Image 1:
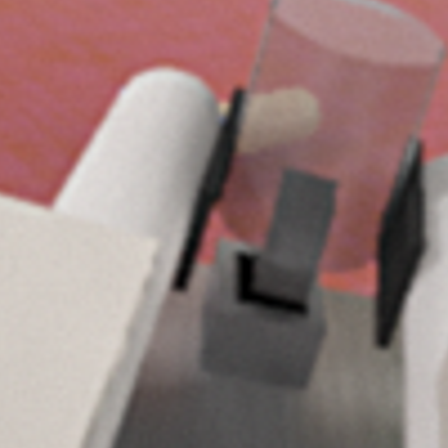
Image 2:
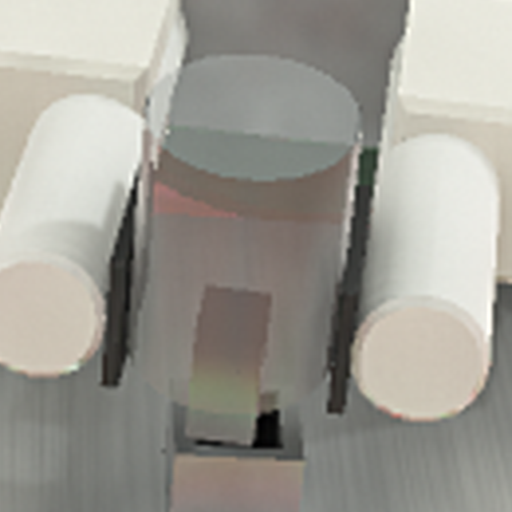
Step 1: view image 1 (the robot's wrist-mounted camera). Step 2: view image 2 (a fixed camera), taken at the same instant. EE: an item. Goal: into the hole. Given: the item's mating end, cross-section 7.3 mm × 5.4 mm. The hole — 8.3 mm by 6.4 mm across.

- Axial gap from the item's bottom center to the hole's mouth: 0 mm
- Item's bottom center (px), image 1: (282, 278)
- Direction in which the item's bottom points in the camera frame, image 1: [-0.27, 0.92, 0.28]
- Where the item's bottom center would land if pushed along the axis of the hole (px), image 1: (281, 280)
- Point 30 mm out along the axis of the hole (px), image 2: (270, 72)
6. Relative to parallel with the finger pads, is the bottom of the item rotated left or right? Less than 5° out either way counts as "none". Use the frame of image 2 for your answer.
none
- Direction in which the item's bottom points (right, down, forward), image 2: [-0.08, 0.76, 0.64]
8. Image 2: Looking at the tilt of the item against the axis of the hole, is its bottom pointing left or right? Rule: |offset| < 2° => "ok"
ok
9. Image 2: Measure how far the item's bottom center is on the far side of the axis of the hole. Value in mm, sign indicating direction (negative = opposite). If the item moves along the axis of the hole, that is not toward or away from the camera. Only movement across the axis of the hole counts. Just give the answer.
-1
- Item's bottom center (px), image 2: (223, 418)
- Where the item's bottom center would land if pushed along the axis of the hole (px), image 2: (222, 421)
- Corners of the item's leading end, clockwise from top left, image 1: (259, 252), (311, 266), (306, 304), (251, 289)
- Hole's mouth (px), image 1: (270, 282)
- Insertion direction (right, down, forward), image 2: [-0.08, 0.79, 0.61]
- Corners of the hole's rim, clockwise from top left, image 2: (195, 390), (273, 394), (278, 447), (198, 443)
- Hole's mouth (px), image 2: (236, 418)
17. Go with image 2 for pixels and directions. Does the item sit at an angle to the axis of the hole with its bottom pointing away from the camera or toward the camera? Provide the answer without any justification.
Away
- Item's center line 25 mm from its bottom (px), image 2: (251, 139)
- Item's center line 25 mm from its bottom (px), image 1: (353, 43)
